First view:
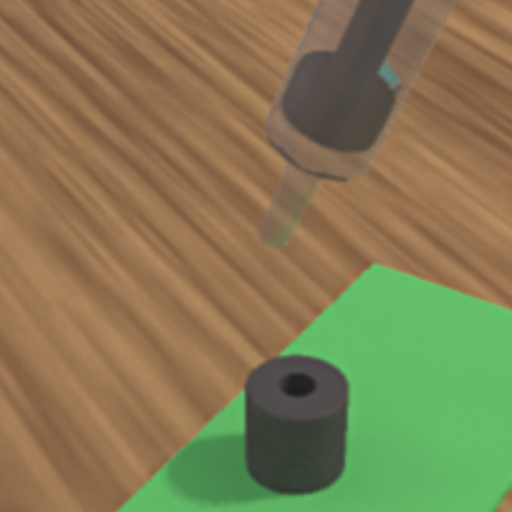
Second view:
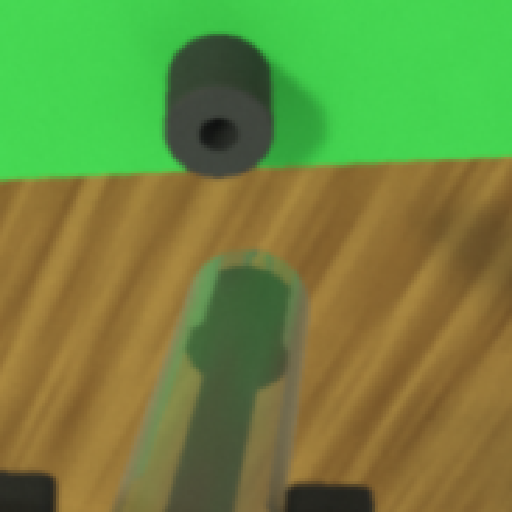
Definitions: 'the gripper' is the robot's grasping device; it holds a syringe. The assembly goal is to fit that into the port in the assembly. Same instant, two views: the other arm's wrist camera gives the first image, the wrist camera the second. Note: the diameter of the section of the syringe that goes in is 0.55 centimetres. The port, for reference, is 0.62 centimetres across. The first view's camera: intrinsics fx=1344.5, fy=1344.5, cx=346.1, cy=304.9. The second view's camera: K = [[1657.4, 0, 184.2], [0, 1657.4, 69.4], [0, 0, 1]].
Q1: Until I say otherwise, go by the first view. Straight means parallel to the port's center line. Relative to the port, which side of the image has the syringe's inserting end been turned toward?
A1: Left
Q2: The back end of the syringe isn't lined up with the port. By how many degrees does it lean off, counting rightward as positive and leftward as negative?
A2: +20°
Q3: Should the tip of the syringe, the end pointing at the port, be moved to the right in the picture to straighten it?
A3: Yes
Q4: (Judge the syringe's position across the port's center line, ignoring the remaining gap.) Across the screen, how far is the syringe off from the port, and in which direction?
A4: 4.2 mm to the left
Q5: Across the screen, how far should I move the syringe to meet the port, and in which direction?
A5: 4.2 mm to the right
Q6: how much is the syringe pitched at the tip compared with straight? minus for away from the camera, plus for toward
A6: -8°
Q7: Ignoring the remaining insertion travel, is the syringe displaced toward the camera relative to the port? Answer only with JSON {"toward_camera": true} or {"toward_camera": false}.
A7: {"toward_camera": true}
